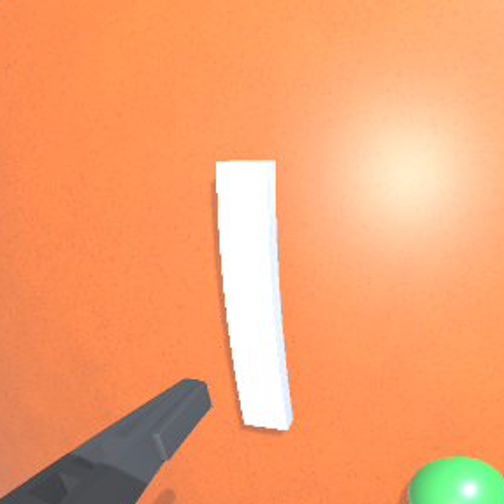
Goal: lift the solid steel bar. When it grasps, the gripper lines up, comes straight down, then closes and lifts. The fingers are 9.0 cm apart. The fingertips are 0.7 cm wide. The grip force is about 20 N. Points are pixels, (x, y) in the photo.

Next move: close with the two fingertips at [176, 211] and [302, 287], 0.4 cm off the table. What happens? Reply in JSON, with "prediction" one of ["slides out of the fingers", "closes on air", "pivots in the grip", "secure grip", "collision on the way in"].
{"prediction": "pivots in the grip"}
